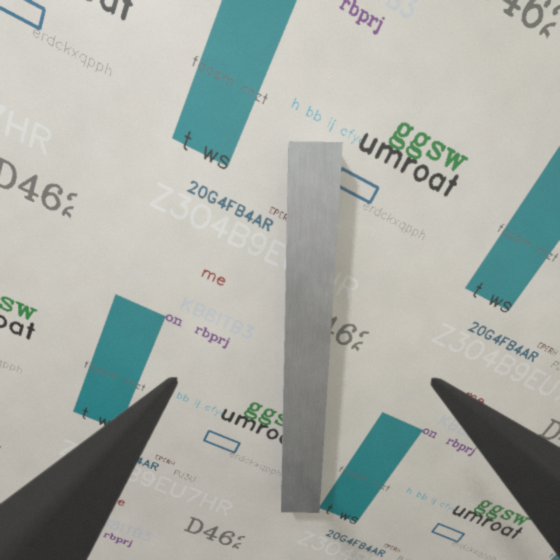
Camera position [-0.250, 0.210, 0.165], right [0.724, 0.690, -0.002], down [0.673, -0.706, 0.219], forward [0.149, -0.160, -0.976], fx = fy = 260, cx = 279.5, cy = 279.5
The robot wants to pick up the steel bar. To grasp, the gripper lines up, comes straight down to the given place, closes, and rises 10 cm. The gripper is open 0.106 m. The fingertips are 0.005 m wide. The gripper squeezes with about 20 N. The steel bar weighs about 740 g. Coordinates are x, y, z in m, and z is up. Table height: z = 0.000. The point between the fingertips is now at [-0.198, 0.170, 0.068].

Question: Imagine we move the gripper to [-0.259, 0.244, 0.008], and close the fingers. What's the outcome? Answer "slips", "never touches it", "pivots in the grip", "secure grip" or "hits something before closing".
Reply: pivots in the grip

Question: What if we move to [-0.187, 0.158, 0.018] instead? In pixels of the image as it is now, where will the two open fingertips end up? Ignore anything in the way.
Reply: [211, 356] and [381, 356]

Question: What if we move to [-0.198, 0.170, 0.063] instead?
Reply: [182, 373] and [424, 374]

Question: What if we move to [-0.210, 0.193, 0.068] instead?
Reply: [191, 325] and [457, 325]

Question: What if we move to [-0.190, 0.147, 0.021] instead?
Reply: [195, 366] and [367, 367]

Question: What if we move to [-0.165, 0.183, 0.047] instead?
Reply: [260, 379] and [469, 380]

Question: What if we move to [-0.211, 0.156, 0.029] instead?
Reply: [171, 340] and [358, 341]

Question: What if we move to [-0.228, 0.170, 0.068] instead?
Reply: [120, 335] and [384, 336]
